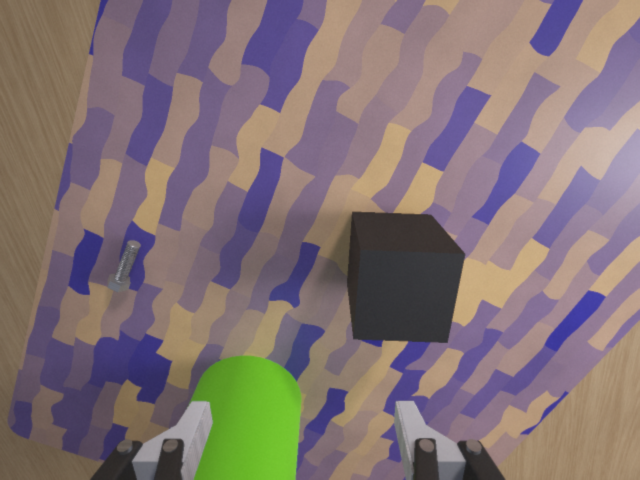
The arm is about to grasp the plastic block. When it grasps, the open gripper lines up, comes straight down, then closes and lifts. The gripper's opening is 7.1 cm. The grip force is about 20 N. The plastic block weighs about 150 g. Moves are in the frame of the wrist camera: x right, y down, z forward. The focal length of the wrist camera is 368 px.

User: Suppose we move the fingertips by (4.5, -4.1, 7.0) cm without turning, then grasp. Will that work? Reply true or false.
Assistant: true
